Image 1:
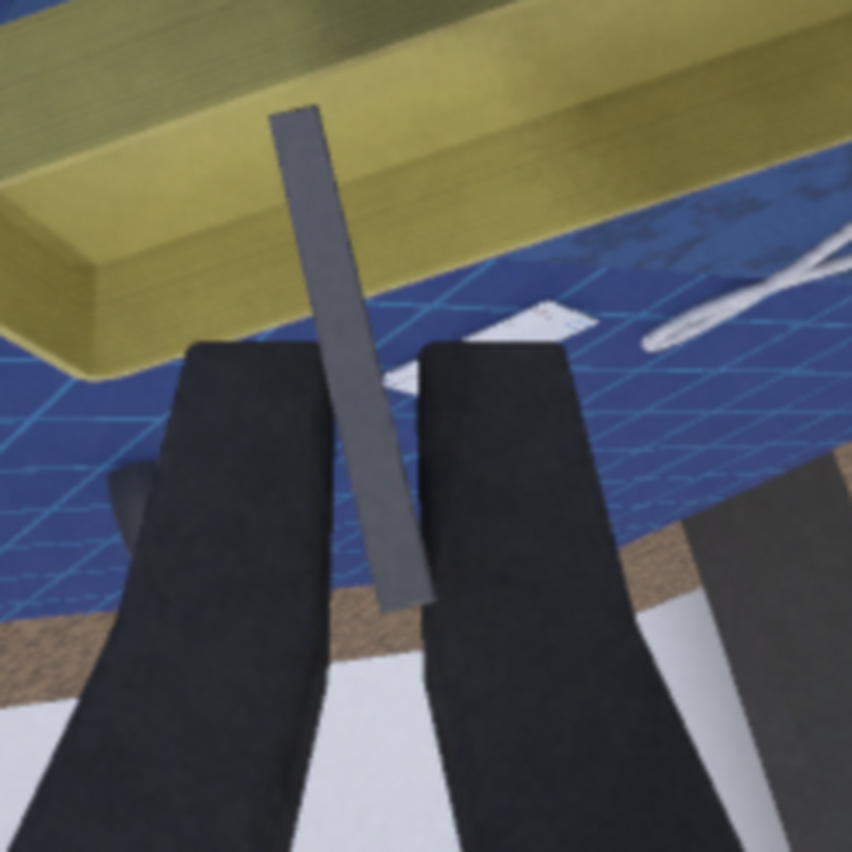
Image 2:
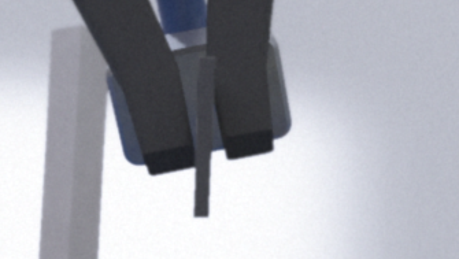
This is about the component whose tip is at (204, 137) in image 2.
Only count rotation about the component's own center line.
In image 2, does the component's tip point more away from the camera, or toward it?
Toward
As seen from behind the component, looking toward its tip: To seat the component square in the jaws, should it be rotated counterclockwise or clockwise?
Clockwise
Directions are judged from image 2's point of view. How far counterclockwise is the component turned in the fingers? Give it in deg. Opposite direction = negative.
-13
